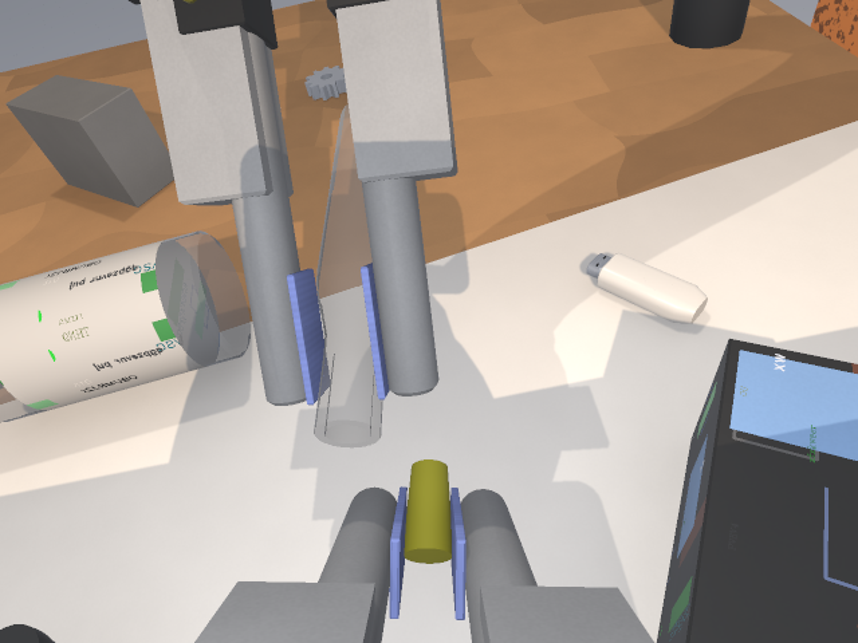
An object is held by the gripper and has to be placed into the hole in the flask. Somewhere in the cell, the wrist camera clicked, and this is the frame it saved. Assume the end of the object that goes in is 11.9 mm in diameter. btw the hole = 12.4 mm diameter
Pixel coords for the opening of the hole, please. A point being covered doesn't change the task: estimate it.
(347, 434)
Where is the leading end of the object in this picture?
(429, 467)
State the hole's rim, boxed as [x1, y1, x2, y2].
[324, 424, 370, 443]
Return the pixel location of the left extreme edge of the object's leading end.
(411, 466)
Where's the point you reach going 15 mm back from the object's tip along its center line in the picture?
(428, 520)
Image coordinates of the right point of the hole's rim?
(370, 435)
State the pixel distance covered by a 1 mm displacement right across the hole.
3.7
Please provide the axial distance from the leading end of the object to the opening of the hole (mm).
4.6
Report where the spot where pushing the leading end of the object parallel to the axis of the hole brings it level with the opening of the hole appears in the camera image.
(429, 452)
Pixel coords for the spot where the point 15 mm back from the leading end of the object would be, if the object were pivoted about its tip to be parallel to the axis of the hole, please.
(429, 521)
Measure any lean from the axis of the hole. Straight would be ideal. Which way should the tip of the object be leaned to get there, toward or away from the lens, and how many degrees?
Toward the lens, 4°
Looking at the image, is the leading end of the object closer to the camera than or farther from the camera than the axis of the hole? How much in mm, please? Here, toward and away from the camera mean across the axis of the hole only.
10.7 mm farther
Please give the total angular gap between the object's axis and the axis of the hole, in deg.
4
